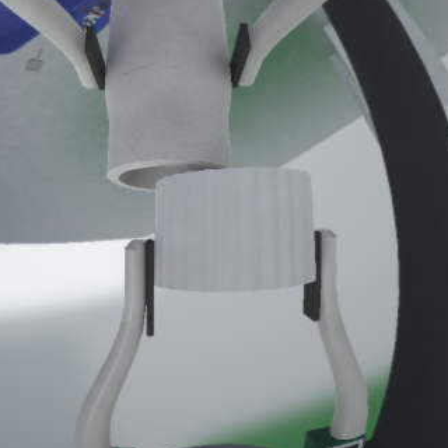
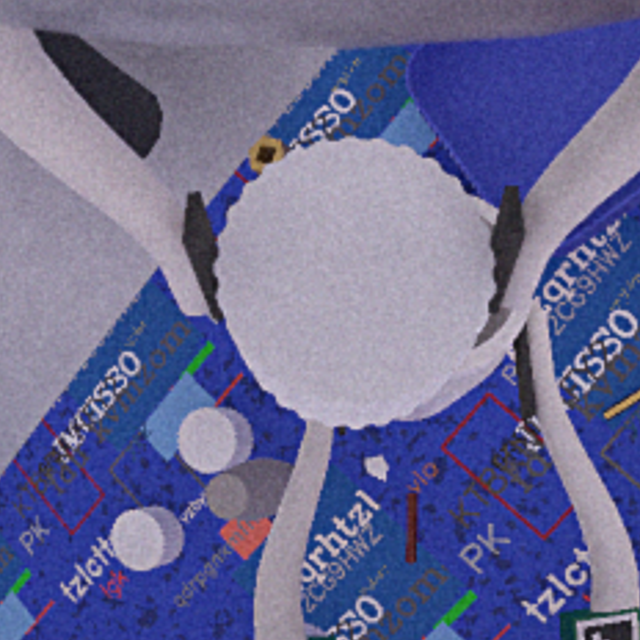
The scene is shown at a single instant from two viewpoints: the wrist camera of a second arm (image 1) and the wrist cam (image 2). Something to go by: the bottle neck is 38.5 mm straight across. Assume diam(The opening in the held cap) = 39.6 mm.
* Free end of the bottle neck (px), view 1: (169, 179)
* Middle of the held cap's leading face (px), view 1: (233, 183)
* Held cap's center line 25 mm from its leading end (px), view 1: (234, 267)
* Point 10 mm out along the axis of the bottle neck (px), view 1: (169, 210)
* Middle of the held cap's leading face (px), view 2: (351, 312)
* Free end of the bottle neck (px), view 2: (442, 277)
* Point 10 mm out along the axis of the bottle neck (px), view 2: (447, 264)
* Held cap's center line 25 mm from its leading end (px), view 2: (355, 273)
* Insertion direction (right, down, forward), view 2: [0.01, 0.28, 0.96]
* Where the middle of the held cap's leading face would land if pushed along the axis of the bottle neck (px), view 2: (351, 316)
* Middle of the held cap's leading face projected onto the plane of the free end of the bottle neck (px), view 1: (232, 172)

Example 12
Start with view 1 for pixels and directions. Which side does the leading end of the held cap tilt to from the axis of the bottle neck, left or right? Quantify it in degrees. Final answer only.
Right, 1.8°

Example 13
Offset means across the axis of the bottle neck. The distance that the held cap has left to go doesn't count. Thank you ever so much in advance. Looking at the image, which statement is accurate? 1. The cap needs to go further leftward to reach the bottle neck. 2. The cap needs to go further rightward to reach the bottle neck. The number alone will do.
1

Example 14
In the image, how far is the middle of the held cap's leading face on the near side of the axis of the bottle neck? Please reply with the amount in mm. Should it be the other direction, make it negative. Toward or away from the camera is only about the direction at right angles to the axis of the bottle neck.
5

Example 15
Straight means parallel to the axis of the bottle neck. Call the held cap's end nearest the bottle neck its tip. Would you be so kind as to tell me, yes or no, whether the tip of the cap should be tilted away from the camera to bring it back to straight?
Yes

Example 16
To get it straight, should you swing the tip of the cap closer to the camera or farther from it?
farther

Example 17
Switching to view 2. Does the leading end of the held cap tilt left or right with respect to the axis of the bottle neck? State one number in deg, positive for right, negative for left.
-1.3
